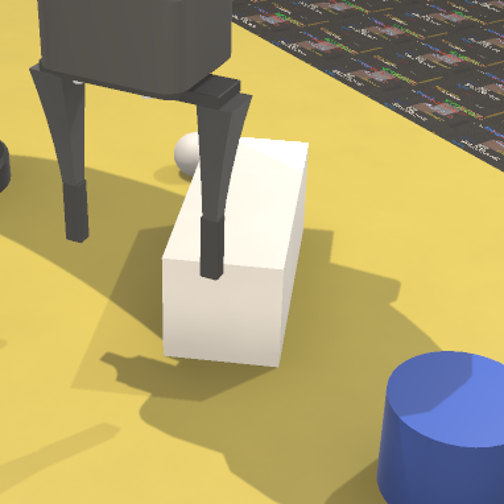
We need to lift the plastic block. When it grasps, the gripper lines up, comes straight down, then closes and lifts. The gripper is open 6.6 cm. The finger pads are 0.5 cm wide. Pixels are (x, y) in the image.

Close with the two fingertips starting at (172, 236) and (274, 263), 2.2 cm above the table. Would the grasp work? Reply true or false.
false
